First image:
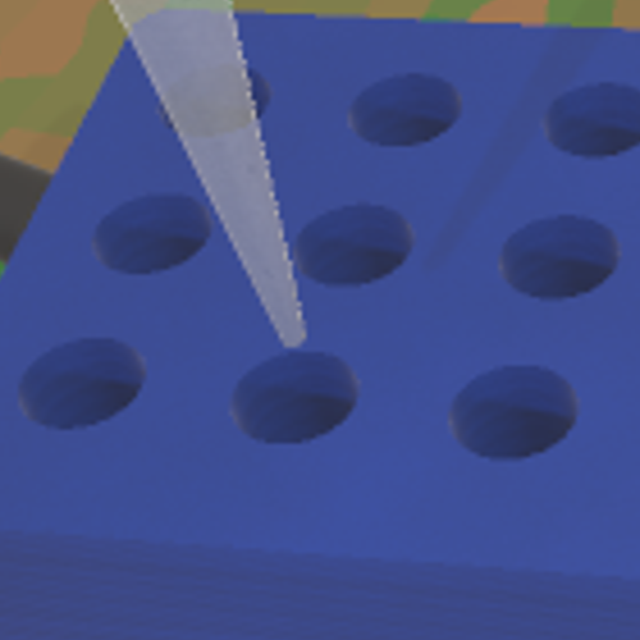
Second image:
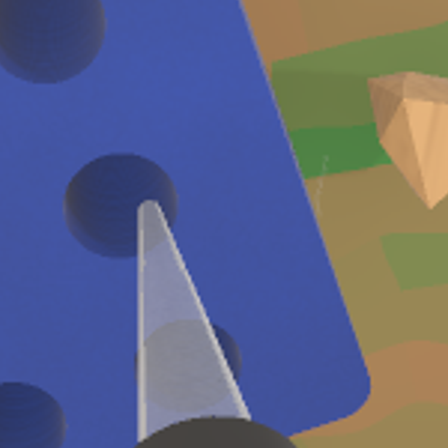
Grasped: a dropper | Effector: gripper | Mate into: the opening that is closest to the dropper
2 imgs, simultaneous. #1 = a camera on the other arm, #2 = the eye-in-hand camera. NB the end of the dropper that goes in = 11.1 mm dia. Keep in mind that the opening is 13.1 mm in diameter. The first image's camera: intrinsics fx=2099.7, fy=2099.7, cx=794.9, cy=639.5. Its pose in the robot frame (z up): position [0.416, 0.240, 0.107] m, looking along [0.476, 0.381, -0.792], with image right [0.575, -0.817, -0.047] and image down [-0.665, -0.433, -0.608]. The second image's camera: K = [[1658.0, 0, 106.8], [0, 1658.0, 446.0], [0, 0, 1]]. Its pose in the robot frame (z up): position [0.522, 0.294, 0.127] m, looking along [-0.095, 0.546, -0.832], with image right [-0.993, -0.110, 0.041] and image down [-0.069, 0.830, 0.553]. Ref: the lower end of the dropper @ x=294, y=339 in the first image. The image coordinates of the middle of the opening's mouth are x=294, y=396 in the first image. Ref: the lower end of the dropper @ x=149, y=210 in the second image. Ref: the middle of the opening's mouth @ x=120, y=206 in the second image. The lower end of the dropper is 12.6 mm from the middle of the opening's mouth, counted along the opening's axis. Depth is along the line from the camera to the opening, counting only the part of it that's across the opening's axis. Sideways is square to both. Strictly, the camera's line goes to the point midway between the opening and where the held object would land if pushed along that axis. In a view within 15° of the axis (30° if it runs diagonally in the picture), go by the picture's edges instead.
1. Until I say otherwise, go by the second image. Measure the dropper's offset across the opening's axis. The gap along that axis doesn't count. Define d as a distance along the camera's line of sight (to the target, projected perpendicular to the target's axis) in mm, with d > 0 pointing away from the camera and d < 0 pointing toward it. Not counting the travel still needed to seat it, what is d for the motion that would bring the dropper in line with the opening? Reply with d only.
5.2

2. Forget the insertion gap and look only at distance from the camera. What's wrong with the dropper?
Too close to the camera.

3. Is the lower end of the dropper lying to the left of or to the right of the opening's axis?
right

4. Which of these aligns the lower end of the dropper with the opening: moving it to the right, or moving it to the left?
left
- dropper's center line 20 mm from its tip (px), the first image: x=236, y=177
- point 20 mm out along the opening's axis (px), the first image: x=244, y=247
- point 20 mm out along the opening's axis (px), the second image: x=129, y=290
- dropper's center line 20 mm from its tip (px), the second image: x=168, y=301
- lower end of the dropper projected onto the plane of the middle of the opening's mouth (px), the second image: x=142, y=160
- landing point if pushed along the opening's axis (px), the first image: x=324, y=430

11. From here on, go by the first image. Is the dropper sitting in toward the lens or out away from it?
in

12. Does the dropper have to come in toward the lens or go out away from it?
out
